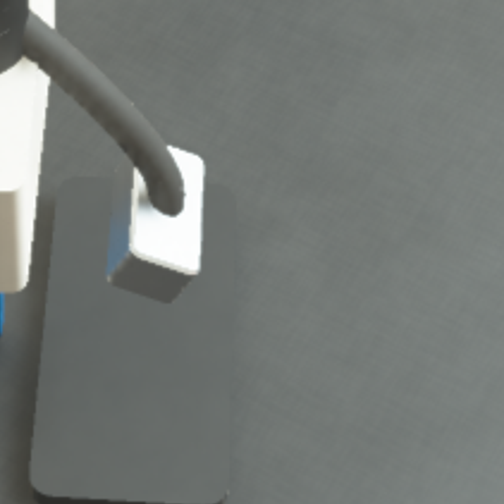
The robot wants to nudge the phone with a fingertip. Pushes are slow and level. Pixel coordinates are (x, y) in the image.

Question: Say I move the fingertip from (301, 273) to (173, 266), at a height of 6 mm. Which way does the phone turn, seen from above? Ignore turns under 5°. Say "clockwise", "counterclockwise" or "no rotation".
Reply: counterclockwise
